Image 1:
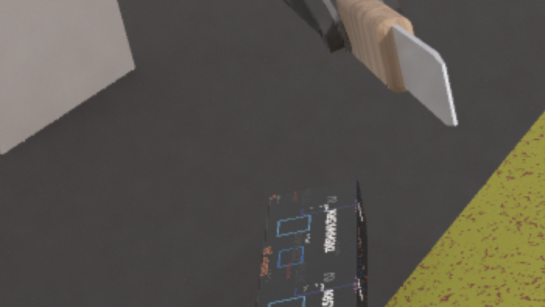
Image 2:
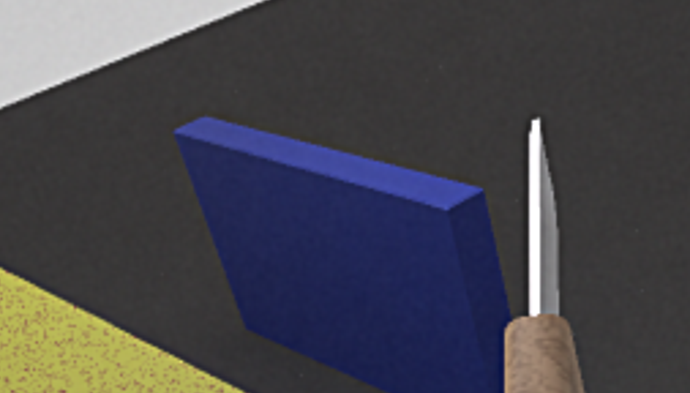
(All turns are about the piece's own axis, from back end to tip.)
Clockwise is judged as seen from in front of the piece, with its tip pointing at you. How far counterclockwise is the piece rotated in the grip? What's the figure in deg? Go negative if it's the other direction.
-10
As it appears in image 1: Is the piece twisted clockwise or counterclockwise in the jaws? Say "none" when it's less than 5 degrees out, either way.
clockwise
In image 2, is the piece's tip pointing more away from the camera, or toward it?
away
